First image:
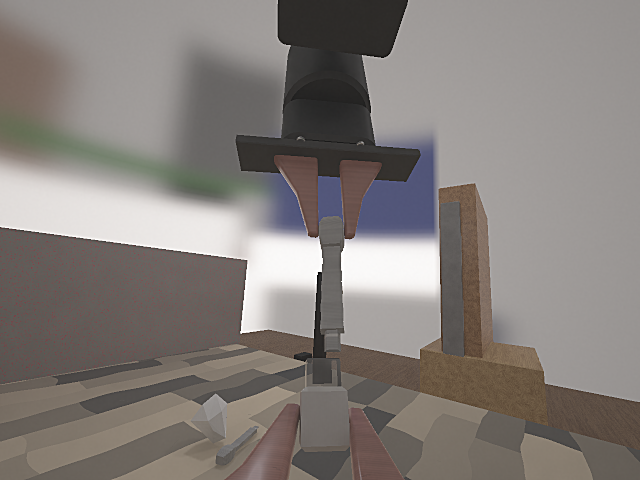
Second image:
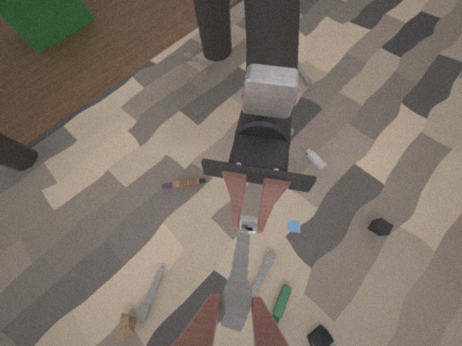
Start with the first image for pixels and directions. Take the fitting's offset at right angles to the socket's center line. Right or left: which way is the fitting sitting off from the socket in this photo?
right
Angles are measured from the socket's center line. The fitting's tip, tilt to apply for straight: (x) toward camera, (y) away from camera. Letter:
y
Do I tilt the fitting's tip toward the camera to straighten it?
No.
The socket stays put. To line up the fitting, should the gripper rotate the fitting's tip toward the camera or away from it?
Rotate the tip 16° away from the camera.
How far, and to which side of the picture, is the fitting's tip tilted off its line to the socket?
2° to the left
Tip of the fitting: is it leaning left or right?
Left.
